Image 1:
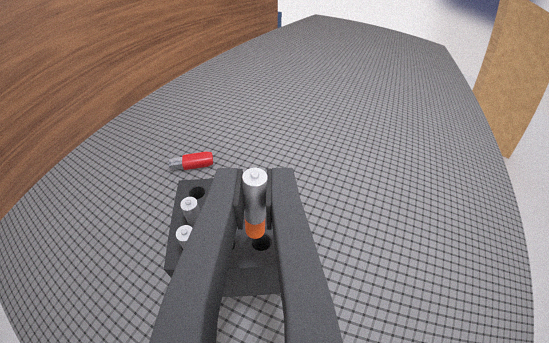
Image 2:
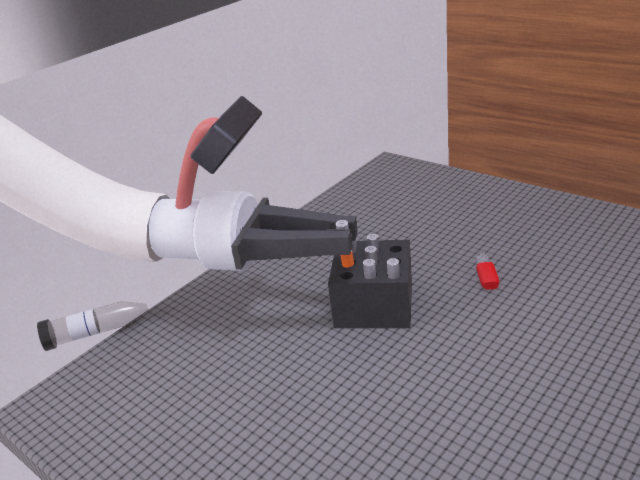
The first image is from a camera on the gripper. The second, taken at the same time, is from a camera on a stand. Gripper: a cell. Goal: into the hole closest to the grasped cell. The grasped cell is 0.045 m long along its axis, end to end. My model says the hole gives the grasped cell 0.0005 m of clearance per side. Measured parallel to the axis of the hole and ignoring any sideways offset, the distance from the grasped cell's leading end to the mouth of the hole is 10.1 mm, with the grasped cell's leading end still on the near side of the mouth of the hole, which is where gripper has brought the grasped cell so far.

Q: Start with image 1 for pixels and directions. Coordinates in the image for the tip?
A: (255, 230)

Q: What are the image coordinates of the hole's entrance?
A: (261, 241)

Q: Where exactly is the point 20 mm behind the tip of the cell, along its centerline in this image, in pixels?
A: (254, 209)

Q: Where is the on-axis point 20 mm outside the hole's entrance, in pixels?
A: (259, 222)

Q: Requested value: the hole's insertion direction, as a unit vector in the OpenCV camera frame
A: [-0.01, 0.72, 0.69]

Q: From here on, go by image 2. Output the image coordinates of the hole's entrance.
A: (347, 275)

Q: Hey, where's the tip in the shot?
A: (348, 264)

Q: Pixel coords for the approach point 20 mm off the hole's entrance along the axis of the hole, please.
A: (344, 256)

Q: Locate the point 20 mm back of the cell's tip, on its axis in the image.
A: (345, 245)

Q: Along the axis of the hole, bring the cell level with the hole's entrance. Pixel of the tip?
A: (349, 273)

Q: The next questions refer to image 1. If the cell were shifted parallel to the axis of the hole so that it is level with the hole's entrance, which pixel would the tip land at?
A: (256, 239)

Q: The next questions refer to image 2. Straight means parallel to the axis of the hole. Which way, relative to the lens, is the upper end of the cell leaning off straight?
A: Toward the lens

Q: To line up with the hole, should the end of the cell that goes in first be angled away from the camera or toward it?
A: toward

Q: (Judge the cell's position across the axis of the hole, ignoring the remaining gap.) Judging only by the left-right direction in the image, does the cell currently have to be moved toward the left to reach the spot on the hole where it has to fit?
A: Yes

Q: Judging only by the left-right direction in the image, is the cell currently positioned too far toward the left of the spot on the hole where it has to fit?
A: No

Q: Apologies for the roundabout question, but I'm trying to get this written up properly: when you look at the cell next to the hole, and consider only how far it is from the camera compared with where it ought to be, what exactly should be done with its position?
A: Move it closer to the camera

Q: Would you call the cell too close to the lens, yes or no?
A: No

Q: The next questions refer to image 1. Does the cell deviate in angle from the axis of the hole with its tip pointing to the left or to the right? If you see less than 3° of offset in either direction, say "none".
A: none

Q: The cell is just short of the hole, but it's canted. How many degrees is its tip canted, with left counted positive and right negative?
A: +2°

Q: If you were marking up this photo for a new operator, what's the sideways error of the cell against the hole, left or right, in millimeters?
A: Left, 2.9 mm
